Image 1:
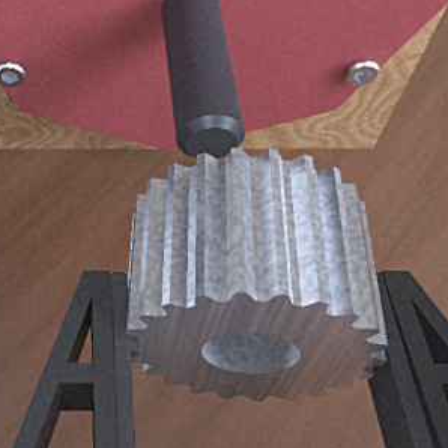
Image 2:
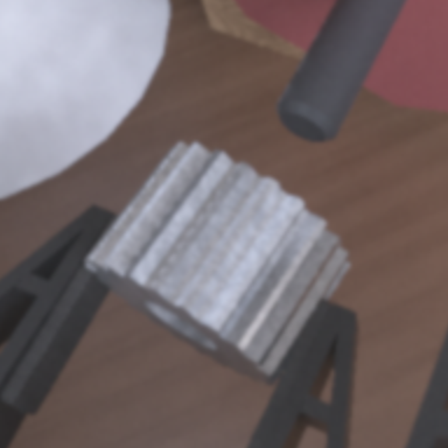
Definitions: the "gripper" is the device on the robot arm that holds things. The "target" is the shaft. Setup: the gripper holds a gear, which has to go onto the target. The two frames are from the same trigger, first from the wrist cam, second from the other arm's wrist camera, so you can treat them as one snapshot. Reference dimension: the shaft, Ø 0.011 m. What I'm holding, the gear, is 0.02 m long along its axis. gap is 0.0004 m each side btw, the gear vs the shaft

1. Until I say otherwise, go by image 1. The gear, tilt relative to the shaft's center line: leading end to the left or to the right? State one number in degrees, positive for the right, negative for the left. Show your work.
Leading end at [245, 218]
20 mm back along its center line: [250, 354]
If it were straight, that would be at [269, 355]
The difference has a component of 18.6 px to the left
At about 8.38 px/mm, that's 18.6 / 8.38 = 2.2 mm
Its tail end leans asin(2.2 / 20) = 6° that way, so its leading end points to the right
=> 6
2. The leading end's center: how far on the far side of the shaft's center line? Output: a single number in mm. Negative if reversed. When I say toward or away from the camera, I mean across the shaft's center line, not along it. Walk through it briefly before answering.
Image 1: leading end at [245, 218], shaft at [211, 144]
Image 2: leading end at [259, 210], shaft at [302, 127]
Let g be the gap along the axis, d the offset away from image 1's camera, and s the offset to the right in image 1
s ≈ 3.1 mm
In image 1 it looks 11.0 mm out along the axis: 0.78 g + 0.62 d - 0.01 s = 11.0
In image 2 it looks 0.3 mm across the axis (right is positive): 0.56 d + 0.83 s = 0.3
Solving: g = 17.4 mm, d = -4.1 mm
=> -4.1
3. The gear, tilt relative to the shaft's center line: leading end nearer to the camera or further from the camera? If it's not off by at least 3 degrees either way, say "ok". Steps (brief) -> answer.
If it were straight, the gear would be seen about 58° from end-on
It's seen about 56° from end-on
Its tail end leans 58 - 56 = 2° nearer to the camera, so its leading end points further from the camera
=> ok
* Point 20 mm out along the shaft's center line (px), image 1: [228, 252]
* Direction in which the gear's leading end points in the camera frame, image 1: [0.12, -0.78, 0.61]
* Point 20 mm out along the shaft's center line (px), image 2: [245, 233]
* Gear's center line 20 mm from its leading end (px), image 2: [179, 325]
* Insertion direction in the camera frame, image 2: [0.39, -0.82, 0.41]
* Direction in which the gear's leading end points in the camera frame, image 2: [0.49, -0.78, 0.39]
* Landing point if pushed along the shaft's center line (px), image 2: [310, 116]
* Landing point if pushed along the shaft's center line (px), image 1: [228, 124]
